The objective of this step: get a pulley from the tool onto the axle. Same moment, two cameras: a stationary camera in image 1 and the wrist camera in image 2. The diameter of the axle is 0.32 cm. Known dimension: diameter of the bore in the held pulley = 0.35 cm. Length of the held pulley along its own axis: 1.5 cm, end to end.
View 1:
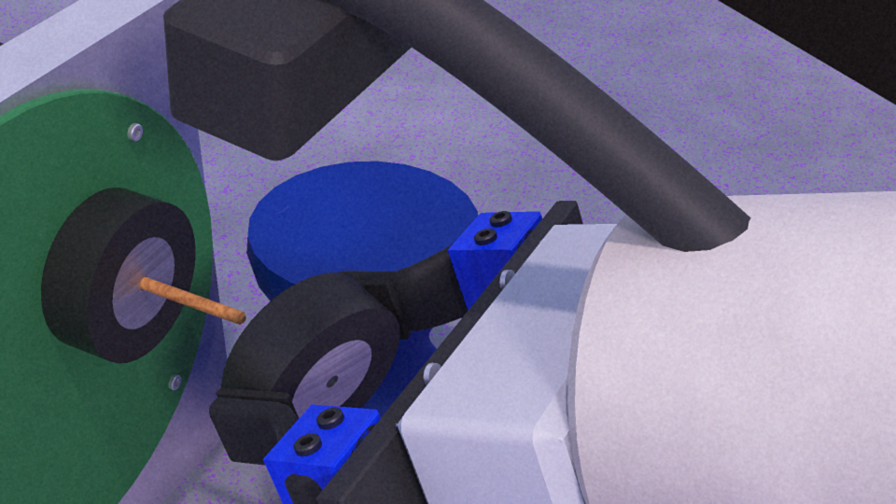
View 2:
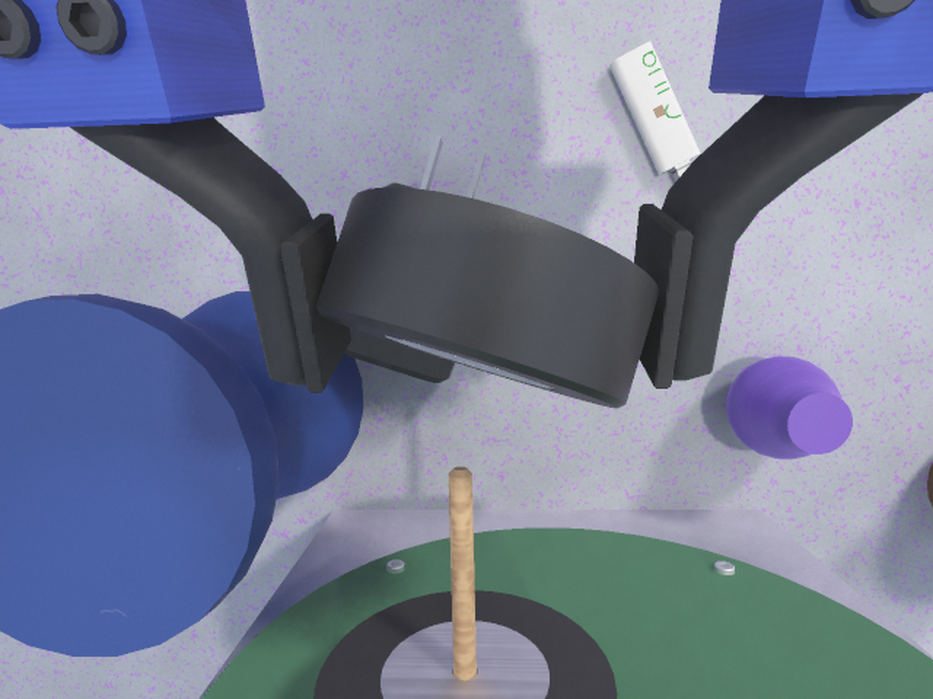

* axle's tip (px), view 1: (244, 319)
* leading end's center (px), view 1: (291, 342)
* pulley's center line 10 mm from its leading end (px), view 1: (319, 369)
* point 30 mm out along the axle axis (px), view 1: (353, 358)
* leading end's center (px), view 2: (468, 362)
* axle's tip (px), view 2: (460, 468)
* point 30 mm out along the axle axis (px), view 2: (454, 239)
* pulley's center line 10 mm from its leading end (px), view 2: (491, 290)
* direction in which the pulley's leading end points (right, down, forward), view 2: [-0.30, 0.95, -0.05]
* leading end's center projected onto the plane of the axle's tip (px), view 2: (470, 467)
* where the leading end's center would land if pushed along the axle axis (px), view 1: (240, 324)

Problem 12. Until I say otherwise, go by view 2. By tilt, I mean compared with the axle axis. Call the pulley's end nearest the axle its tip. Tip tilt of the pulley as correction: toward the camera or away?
As correction, the tip should be tilted 9.8° away from the camera.

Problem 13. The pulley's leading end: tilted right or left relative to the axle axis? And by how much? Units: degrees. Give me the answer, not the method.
18.8° left

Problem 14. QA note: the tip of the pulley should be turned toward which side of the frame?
Right

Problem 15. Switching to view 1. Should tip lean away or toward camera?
toward
